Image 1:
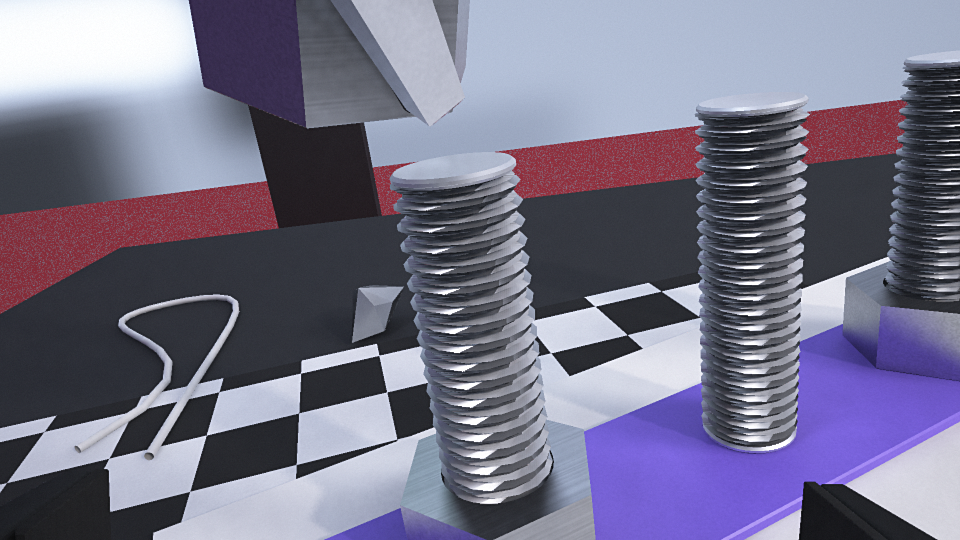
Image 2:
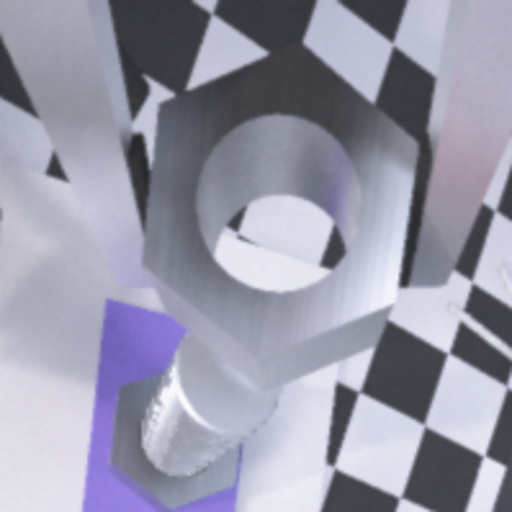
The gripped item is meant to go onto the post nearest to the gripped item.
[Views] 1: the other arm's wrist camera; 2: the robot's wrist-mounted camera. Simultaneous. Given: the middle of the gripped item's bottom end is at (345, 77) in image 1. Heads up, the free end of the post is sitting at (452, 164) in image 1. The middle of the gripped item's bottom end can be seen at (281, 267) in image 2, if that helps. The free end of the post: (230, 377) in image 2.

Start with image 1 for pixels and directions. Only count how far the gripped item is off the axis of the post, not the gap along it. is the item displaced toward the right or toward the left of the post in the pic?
toward the left
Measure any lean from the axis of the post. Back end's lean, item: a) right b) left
a
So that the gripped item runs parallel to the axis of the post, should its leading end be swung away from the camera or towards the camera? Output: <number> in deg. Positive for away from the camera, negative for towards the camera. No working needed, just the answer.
-17
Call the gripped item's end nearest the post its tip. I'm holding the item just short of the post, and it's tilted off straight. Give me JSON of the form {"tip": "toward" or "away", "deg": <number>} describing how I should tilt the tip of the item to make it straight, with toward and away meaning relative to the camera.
{"tip": "toward", "deg": 17}
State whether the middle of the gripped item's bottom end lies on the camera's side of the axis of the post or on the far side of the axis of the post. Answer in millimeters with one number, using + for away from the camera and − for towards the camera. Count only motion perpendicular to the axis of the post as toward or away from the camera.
-2
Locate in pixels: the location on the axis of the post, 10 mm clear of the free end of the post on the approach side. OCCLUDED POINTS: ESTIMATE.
(443, 108)
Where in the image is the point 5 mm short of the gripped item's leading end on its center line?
(344, 47)
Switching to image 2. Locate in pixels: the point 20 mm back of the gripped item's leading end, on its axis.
(278, 206)
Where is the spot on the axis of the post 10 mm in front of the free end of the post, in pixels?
(243, 362)
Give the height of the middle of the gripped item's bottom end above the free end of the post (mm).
18 mm
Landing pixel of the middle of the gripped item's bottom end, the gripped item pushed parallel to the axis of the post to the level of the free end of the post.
(254, 305)
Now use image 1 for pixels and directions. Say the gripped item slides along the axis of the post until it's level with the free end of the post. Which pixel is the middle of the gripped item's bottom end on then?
(365, 180)
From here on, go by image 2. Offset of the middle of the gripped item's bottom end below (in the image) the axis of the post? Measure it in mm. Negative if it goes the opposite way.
-15
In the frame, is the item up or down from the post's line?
It's up from the line in the frame.
